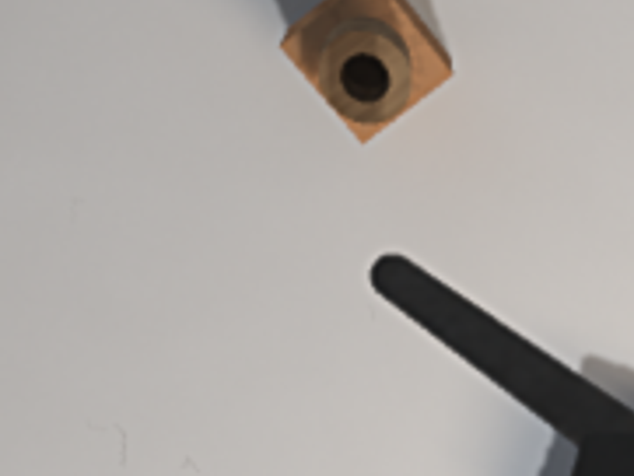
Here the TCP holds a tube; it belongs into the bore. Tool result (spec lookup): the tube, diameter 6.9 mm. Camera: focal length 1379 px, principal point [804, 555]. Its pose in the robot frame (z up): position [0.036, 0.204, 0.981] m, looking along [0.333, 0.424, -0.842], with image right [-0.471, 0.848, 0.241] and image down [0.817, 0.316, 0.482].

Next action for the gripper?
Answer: Tilt the tube's rear end 19° left and 2° down in the image, pivoting on its leading end. Move the tube 25.8 mm up in the image. Then push it straight in.
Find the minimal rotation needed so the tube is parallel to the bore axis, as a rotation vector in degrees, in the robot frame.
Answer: [16, 11, 0]
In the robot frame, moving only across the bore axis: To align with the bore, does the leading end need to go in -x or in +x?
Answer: -x
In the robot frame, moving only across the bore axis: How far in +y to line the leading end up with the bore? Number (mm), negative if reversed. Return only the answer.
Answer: -12.8
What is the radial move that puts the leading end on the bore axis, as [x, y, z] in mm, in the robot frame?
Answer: [-22.4, -12.8, 0.0]
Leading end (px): [392, 275]
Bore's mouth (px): [365, 78]
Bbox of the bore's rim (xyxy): [340, 53, 390, 103]
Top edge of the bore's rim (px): [361, 53]
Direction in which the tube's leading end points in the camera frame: [-0.54, -0.38, 0.75]
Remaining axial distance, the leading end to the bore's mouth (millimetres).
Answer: Can't tell exactly when looking along the axis: about 4 to 27 mm. A look from the side would settle it.
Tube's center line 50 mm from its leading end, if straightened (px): [388, 407]
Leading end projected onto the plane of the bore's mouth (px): [393, 248]
